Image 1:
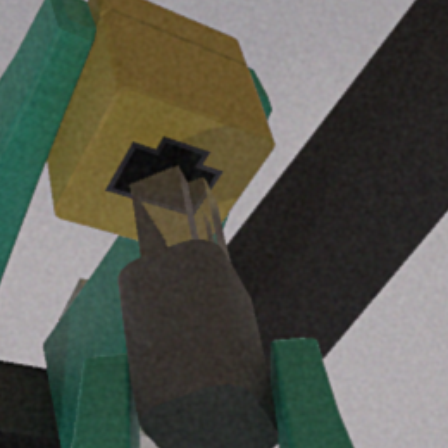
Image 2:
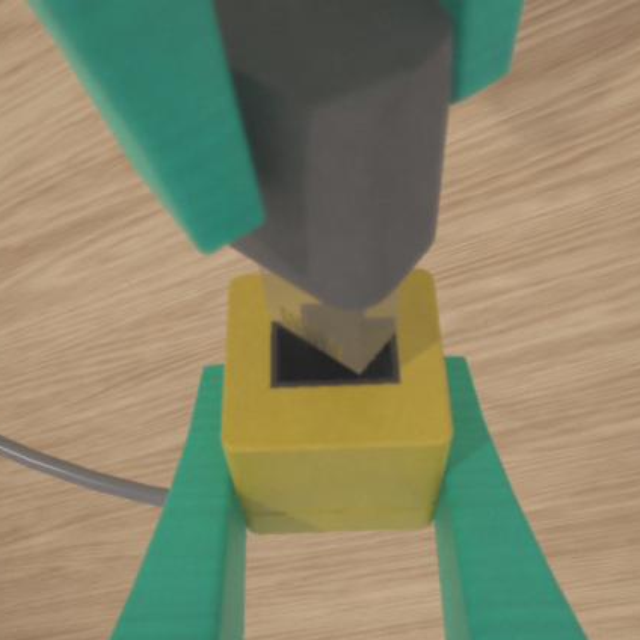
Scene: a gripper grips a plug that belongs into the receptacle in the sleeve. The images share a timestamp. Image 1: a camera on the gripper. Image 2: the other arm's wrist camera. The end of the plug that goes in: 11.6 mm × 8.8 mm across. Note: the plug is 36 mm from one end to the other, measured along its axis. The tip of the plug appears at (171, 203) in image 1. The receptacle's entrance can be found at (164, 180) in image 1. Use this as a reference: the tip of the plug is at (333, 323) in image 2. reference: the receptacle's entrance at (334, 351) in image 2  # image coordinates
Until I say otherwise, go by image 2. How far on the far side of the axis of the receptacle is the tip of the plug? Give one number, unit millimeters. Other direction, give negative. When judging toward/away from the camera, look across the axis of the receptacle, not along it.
0
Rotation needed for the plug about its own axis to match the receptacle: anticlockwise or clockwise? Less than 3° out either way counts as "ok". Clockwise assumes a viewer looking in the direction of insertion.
anticlockwise
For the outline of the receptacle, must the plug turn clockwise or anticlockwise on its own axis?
anticlockwise
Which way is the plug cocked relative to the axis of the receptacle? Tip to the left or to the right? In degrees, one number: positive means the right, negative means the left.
1
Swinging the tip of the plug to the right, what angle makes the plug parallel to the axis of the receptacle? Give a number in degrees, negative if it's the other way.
-1
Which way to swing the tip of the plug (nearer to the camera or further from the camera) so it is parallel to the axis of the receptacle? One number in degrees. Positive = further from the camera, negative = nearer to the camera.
-3
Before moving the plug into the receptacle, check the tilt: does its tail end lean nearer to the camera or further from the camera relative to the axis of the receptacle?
nearer
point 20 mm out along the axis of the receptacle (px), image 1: (191, 290)
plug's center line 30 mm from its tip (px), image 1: (204, 390)
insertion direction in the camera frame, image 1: [-0.21, -0.80, 0.56]
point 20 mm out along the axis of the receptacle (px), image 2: (329, 222)
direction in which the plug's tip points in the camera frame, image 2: [0.03, 0.49, 0.87]
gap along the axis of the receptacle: 5 mm
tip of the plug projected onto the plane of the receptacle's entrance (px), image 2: (334, 349)
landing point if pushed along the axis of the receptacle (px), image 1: (165, 179)
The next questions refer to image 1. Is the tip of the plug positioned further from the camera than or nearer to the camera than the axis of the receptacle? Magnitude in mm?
0 mm
